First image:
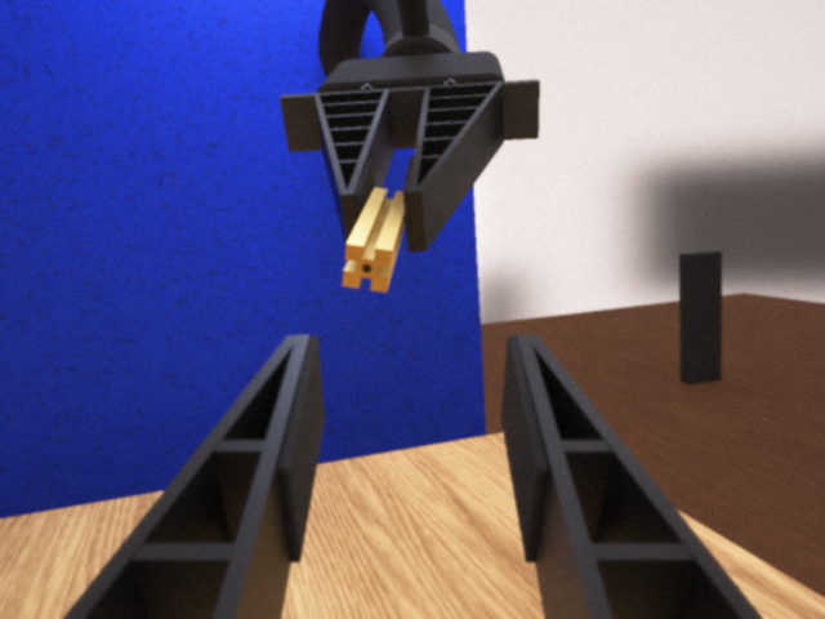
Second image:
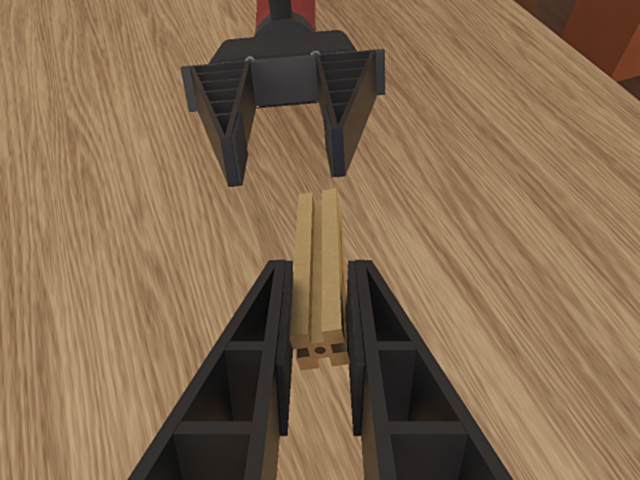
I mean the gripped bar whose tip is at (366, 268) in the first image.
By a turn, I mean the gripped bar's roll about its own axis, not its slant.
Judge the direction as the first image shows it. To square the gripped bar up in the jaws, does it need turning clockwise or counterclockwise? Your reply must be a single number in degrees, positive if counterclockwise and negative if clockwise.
+12

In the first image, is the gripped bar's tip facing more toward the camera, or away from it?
toward

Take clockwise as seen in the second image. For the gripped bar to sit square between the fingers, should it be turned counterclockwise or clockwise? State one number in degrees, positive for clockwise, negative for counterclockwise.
+12

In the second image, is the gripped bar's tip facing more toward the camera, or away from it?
away

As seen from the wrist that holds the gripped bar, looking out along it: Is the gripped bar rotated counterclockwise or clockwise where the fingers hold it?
counterclockwise

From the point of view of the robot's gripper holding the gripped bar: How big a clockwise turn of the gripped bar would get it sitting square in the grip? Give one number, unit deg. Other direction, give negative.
+12
